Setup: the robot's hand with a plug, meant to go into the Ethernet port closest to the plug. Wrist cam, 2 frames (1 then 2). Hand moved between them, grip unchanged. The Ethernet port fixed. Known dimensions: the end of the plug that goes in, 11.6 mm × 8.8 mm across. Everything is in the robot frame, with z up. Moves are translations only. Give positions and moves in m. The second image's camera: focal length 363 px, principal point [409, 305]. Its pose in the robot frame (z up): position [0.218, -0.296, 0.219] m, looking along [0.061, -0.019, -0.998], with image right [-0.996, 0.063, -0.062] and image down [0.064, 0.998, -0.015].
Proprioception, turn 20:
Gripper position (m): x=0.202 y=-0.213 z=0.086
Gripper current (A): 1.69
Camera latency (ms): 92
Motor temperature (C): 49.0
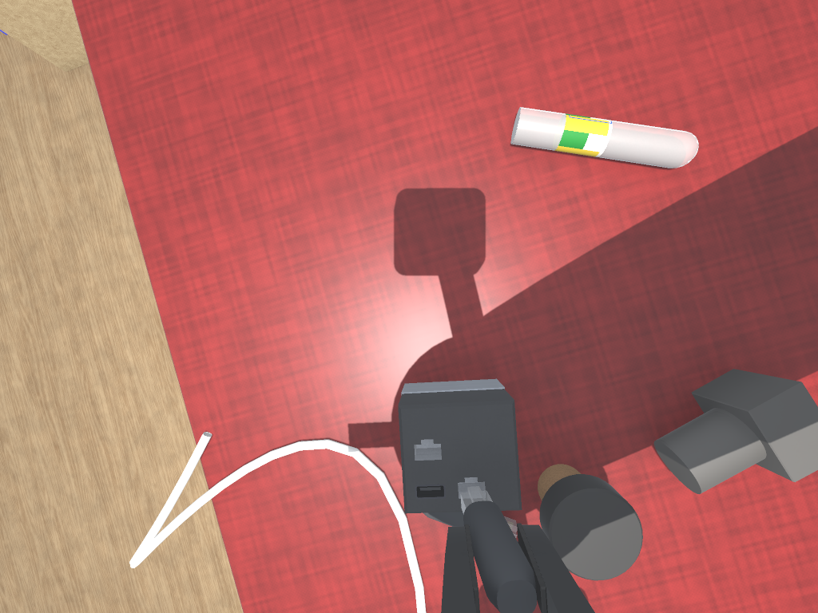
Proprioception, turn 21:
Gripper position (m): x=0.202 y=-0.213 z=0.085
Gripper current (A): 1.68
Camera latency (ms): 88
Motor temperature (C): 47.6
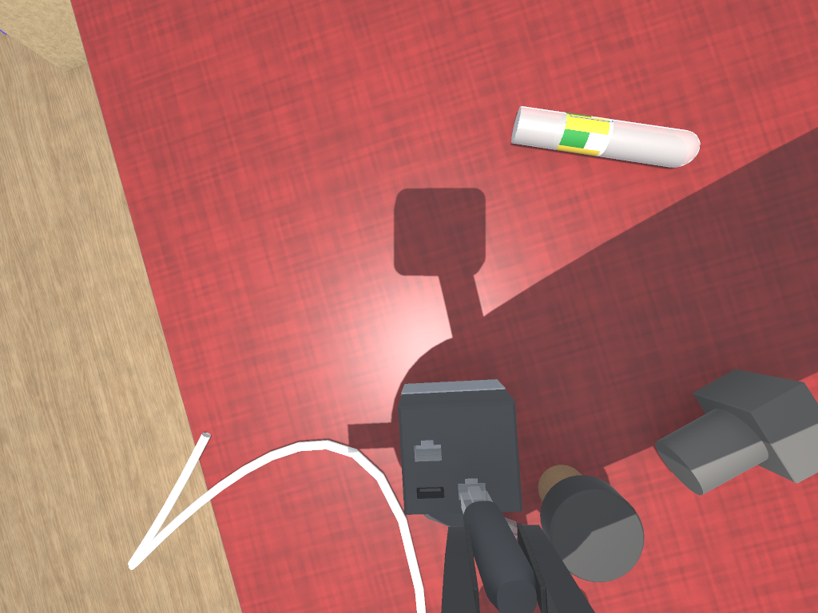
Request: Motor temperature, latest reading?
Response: 47.6 C

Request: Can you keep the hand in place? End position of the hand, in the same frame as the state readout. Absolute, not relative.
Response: x=0.202 y=-0.213 z=0.085
